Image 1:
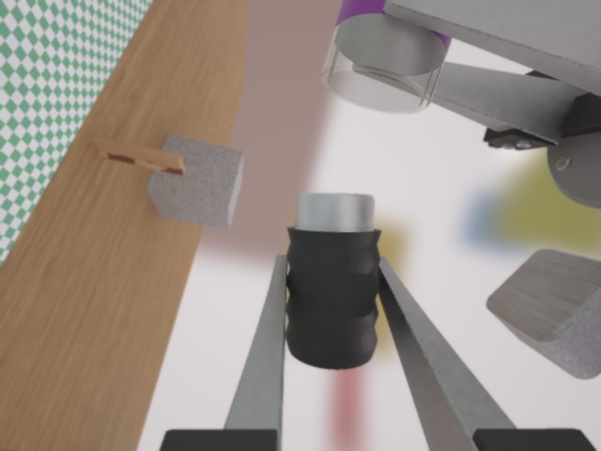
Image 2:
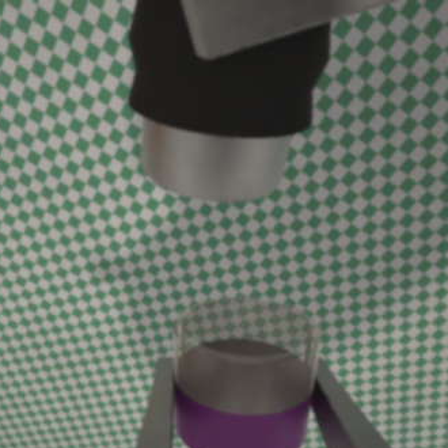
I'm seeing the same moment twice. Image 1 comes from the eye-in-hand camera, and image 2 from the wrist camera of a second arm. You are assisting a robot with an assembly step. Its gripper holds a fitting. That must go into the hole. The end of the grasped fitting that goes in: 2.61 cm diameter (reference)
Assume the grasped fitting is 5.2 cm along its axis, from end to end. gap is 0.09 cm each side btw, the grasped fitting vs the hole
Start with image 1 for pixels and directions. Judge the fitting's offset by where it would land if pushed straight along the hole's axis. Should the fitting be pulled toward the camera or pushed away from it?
pulled

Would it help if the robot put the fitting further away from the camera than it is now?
No

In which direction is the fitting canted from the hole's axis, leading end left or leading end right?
Left

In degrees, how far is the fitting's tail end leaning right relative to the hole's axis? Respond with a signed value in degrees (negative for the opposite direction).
16

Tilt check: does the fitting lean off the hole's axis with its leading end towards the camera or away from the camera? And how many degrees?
Away, 3 degrees

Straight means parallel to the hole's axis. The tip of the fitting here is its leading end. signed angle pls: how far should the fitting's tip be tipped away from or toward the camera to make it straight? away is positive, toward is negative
-3°
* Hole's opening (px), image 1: (373, 93)
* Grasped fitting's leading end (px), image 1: (334, 195)
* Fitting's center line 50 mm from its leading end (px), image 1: (330, 342)
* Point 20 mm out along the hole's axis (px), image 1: (352, 161)
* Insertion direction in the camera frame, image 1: [0.28, -0.95, -0.13]
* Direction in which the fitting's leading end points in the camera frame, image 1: [0.02, -1.00, -0.06]
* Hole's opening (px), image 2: (245, 323)
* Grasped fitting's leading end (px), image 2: (211, 172)
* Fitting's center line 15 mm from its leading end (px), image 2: (223, 81)
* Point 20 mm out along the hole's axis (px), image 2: (252, 232)
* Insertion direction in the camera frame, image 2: [0.01, 0.89, 0.45]
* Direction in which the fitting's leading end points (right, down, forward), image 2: [-0.08, 0.75, 0.66]
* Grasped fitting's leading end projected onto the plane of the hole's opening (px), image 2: (207, 322)
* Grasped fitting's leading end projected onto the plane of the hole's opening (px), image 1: (363, 100)
